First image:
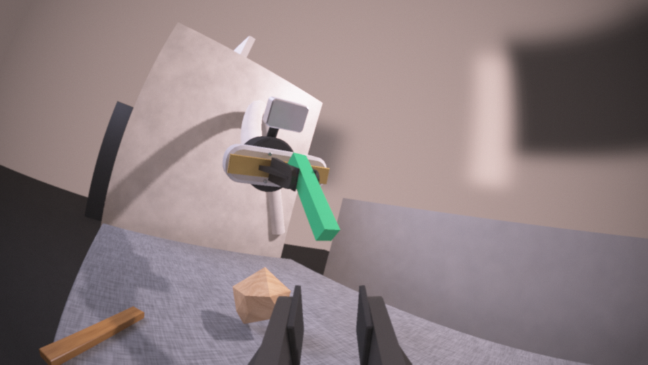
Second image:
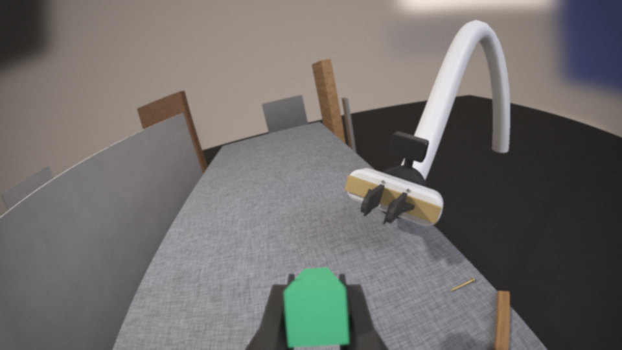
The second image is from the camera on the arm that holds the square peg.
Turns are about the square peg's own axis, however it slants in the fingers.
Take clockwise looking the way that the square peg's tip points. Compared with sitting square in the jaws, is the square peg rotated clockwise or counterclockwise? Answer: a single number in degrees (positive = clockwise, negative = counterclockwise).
-4
